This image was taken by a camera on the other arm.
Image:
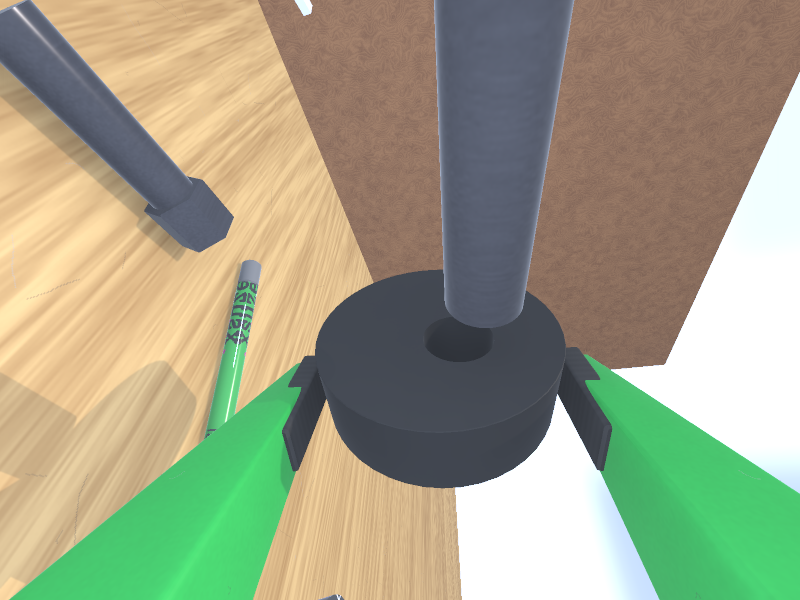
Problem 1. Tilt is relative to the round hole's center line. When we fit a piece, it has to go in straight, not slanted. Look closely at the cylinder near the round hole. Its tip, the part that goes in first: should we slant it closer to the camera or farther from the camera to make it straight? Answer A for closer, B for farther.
A
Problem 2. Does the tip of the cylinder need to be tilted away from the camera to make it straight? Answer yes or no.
no
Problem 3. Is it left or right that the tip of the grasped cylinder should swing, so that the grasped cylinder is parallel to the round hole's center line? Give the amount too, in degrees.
0°
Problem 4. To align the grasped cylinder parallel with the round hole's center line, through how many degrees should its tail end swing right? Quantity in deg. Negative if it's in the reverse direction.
0
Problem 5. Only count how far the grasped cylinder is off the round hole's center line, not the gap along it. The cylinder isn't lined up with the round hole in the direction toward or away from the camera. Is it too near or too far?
Too near
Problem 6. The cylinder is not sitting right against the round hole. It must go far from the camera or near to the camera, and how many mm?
Far from the camera, by 1.8 mm.
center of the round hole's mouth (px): [458, 337]
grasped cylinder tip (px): [483, 300]
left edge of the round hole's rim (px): [423, 335]
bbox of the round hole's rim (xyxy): [423, 316, 494, 362]
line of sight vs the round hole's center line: 50°
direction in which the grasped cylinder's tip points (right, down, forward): [0.11, 0.74, 0.66]
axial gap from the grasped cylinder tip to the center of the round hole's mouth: 11.7 mm
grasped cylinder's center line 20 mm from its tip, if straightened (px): [487, 203]
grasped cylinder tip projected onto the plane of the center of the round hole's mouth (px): [481, 343]
